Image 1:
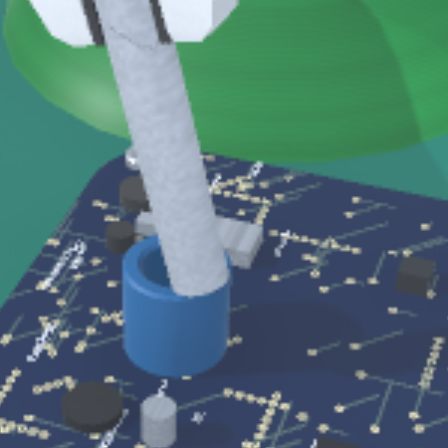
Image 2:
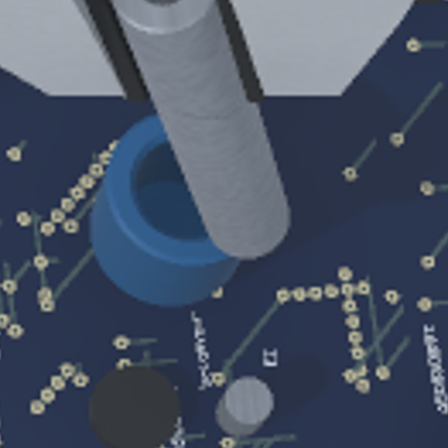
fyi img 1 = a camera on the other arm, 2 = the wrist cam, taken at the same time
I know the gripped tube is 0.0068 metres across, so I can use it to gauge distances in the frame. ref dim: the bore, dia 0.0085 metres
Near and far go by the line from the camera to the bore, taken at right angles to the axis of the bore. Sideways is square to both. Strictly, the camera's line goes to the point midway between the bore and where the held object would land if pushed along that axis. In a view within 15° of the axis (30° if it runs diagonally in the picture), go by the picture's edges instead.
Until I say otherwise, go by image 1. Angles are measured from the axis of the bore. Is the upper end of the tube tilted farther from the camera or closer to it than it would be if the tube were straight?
farther

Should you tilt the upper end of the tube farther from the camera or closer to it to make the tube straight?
closer

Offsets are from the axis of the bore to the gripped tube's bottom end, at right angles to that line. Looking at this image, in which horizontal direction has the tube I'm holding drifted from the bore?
To the right.

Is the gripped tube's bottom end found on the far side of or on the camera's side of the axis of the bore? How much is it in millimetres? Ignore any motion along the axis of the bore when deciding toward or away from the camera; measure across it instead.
5 mm to the camera's side

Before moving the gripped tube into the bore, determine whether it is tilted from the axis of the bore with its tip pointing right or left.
Right

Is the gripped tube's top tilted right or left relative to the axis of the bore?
Left
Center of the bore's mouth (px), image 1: (176, 262)
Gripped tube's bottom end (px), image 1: (200, 280)
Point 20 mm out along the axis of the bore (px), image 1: (179, 113)
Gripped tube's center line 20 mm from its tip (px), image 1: (160, 120)
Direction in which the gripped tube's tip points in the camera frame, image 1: [0.26, 0.74, 0.62]
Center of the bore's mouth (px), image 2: (188, 185)
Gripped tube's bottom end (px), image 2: (247, 218)
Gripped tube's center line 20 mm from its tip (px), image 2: (215, 128)
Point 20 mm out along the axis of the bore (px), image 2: (228, 97)
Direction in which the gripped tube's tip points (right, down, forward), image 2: [0.00, 0.22, 0.98]
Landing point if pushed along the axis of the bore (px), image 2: (245, 222)
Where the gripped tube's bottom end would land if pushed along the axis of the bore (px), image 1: (200, 287)

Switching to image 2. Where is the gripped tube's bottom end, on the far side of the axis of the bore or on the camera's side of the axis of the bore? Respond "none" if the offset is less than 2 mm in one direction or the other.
none

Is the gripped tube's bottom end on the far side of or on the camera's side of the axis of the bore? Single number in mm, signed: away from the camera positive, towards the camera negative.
-1
